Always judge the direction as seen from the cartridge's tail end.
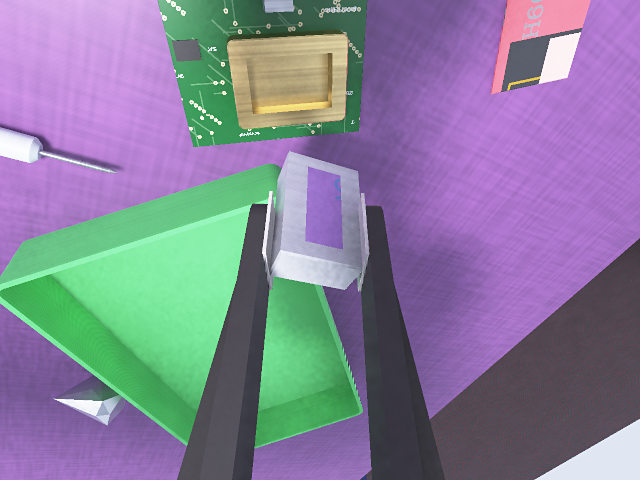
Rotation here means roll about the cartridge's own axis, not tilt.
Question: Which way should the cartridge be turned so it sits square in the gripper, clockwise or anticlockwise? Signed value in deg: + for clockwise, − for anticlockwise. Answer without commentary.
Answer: -20
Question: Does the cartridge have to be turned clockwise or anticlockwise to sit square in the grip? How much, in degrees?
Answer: anticlockwise, 20 degrees
